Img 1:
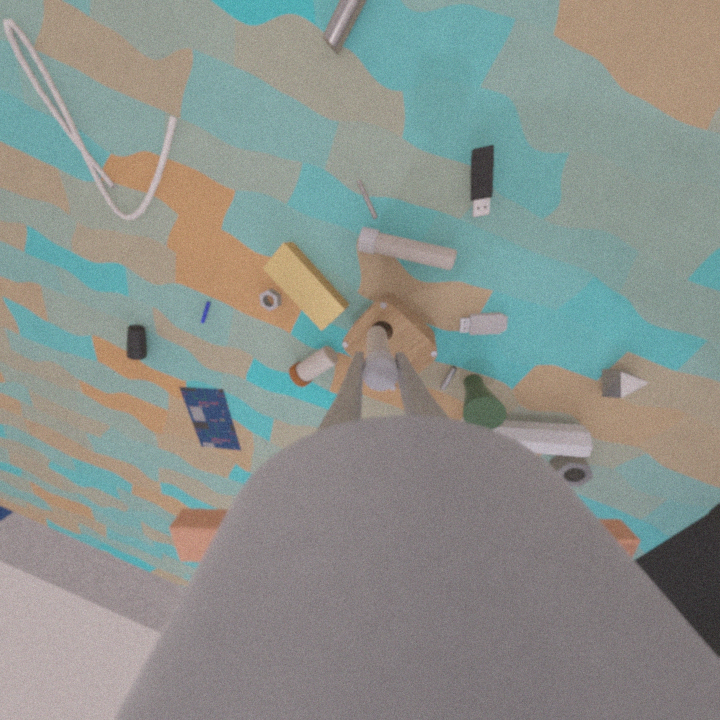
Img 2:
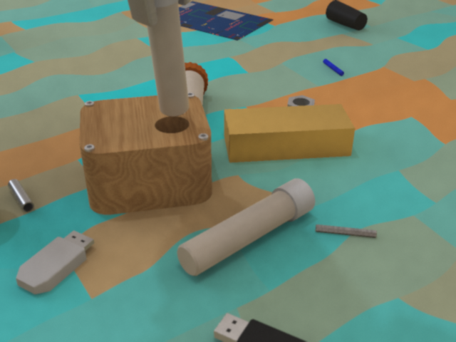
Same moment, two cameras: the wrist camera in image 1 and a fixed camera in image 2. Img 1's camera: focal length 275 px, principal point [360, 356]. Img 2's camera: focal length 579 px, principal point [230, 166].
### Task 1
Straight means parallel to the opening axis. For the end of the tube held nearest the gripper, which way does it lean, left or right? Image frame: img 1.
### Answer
right
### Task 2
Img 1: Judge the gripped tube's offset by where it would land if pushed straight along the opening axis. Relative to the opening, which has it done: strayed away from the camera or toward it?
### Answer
away
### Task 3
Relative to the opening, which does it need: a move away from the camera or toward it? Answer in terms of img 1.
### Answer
toward
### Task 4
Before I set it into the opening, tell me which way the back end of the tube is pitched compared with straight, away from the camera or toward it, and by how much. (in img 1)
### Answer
Toward the camera by 7°
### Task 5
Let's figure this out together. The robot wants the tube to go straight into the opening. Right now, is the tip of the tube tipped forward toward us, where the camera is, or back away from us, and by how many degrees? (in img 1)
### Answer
Back away from us, 7 degrees.
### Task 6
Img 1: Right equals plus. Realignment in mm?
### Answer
3 mm
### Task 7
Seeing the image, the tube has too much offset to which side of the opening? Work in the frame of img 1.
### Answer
The left
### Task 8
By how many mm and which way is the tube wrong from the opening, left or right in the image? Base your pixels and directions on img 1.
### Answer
3 mm left
